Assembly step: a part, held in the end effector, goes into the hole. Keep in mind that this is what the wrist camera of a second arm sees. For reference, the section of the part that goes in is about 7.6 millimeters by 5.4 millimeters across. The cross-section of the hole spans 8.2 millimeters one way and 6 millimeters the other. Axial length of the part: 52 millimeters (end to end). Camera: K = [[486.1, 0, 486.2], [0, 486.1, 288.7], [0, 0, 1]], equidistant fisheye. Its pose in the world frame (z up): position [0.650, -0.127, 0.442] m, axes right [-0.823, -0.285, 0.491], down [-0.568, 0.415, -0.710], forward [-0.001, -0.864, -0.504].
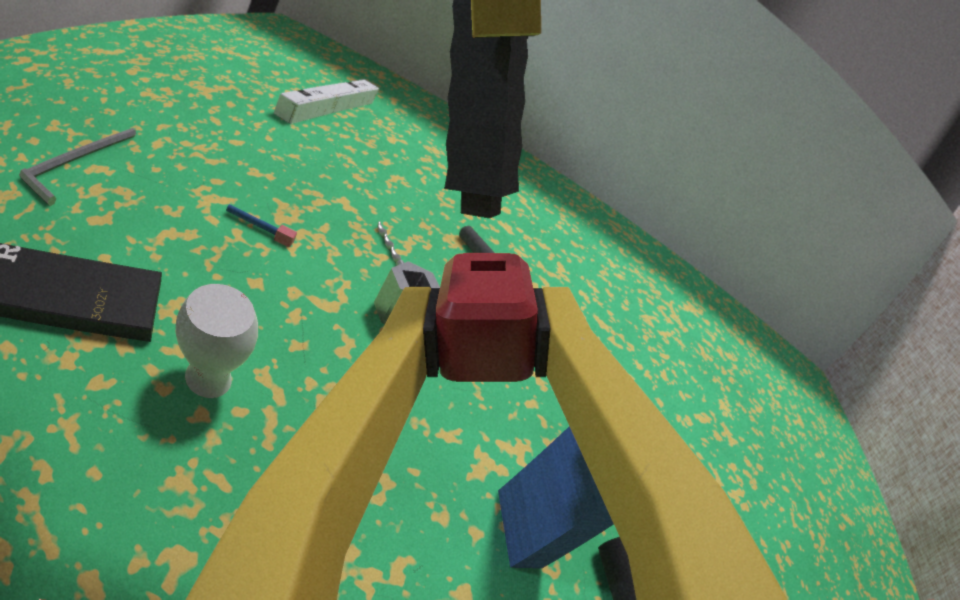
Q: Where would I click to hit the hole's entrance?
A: (488, 265)

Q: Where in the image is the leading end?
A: (480, 214)

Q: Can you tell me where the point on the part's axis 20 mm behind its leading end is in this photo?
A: (485, 126)

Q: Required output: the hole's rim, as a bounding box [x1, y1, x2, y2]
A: [470, 260, 506, 270]

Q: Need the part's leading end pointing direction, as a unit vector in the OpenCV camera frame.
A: [-0.05, 0.93, 0.37]

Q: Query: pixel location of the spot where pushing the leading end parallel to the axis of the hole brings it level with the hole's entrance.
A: (480, 263)

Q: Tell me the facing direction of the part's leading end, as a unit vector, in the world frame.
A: [-0.48, 0.08, -0.87]

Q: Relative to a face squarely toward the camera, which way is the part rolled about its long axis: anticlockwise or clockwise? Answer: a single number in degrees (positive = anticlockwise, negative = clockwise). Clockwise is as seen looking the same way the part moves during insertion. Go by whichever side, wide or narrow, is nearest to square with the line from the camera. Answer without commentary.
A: -27

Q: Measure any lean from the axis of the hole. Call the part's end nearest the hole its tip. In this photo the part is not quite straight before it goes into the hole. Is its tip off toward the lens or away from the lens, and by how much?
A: Toward the lens, 4°

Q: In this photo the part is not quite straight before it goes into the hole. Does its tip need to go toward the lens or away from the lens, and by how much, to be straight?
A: Away from the lens, 4°

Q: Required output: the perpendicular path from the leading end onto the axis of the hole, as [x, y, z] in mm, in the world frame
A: [-1.7, 0.9, 1.0]

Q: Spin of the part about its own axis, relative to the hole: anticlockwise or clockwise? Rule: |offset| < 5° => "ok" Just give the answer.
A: Clockwise

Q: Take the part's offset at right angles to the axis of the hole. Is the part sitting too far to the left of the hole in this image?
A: Yes

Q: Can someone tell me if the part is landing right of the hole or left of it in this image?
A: It's landing left of it.

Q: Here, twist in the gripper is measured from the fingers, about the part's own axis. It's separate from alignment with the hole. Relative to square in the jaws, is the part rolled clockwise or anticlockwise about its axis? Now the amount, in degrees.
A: Clockwise, 29°

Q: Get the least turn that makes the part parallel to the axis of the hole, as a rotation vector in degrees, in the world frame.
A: [-4, 2, 2]

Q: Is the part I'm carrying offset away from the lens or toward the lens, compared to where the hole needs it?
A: It's offset away from the lens.

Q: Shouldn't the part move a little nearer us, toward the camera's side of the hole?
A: Yes
